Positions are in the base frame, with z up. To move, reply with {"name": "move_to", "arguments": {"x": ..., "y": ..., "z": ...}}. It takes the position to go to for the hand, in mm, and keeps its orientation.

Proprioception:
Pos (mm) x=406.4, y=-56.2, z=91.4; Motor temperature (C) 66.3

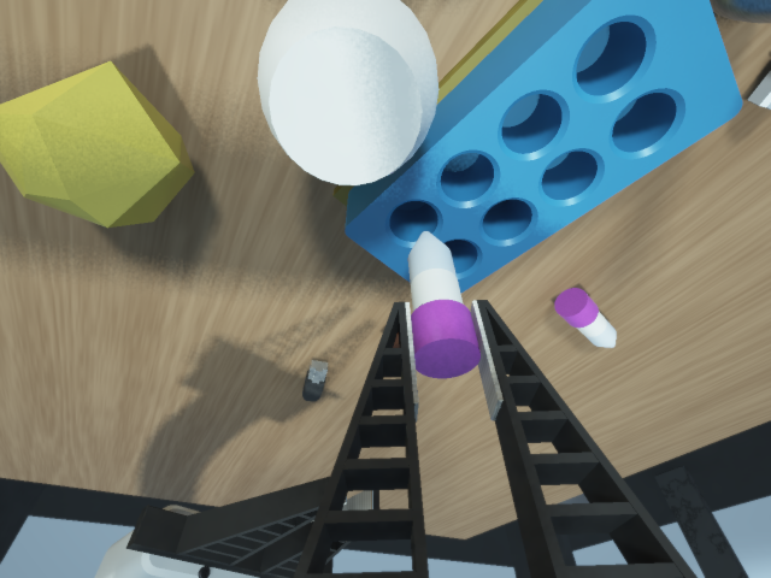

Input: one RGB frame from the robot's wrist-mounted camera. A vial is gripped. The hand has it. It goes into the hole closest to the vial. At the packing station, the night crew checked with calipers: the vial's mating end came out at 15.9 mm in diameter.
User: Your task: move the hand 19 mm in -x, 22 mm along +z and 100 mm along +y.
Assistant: {"name": "move_to", "arguments": {"x": 387.4, "y": 43.8, "z": 113.4}}

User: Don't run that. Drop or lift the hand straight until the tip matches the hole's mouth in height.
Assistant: {"name": "move_to", "arguments": {"x": 406.4, "y": -56.2, "z": 86.0}}
